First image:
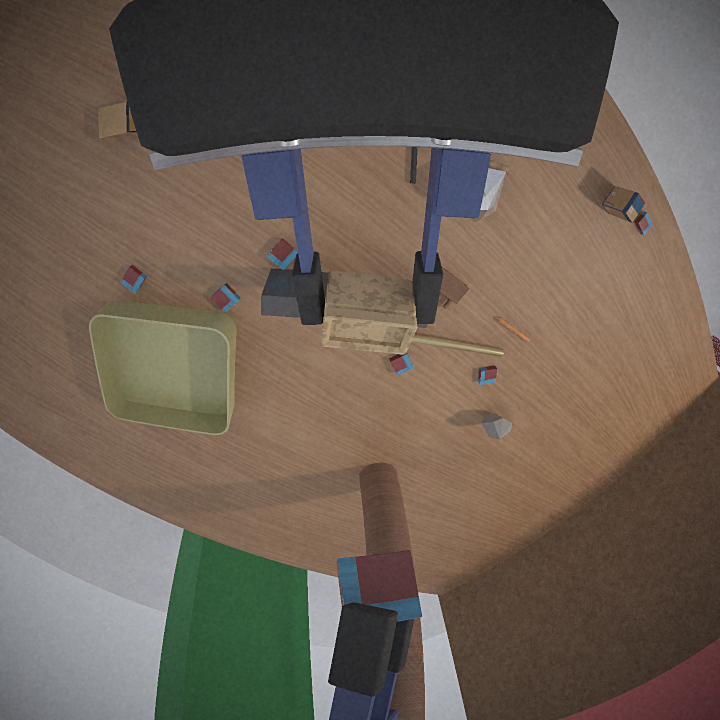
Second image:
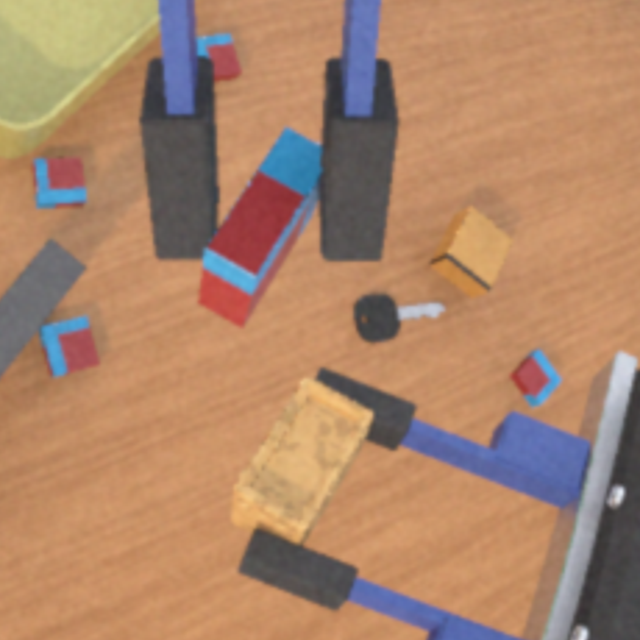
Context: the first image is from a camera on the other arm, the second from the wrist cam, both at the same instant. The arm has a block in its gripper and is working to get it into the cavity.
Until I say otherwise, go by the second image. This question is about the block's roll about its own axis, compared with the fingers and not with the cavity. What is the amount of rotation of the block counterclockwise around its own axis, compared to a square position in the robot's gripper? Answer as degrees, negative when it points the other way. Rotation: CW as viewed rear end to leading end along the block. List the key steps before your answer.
Across its leading end, its midline runs from (234, 246) to (278, 271)
Square in the fingers, that would run from (231, 257) to (281, 260)
So it's rolled about 29° clockwise
=> -29
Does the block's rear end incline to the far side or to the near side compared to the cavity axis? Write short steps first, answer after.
If it were straight, the block would be seen about 32° from end-on
It's seen about 23° from end-on
Its rear end leans 32 - 23 = 9° to the near side, so its leading end points to the far side
=> Near side
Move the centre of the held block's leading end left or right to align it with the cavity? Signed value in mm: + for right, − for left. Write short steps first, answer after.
Leading end at (256, 258), cavity at (305, 450)
Gap along the axis ≈ 71.2 mm
Pushed straight in, it lands at (240, 436)
Its miss has a component of 66.2 px left
Scale that way ≈ 4.67 px/mm
Offset = 66.2 / 4.67 = 14.2 mm
=> 14.2
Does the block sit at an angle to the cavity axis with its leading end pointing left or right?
Left
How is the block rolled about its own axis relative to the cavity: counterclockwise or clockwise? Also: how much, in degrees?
Counterclockwise, 2 deg
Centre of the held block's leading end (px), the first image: (372, 556)
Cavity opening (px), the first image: (367, 337)
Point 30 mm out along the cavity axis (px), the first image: (366, 416)
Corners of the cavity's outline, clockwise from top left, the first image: (331, 322), (408, 330), (400, 350), (328, 343)
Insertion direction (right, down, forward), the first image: [0.02, -0.84, 0.55]
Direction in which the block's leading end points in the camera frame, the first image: [-0.13, -0.76, 0.63]
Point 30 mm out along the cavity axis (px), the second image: (319, 391)
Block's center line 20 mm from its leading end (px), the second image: (270, 203)
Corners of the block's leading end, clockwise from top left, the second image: (269, 192), (312, 216), (242, 329), (197, 303)
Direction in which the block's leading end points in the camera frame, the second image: [-0.07, 0.30, 0.95]
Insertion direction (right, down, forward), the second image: [-0.02, 0.47, 0.88]
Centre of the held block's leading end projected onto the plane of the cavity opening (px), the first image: (373, 359)
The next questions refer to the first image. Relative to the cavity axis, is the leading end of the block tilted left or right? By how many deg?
Left, 9 deg
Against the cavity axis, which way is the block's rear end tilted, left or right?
Right
